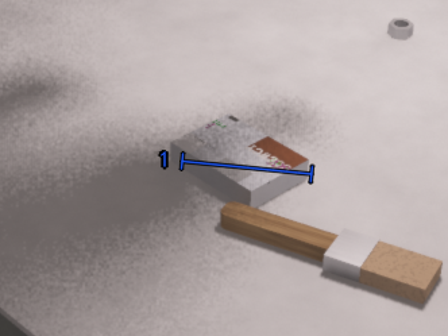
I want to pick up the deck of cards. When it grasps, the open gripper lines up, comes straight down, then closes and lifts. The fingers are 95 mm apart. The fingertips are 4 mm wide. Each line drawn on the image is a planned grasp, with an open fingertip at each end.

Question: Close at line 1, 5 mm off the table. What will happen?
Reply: A finger hits the deck of cards on the way in.
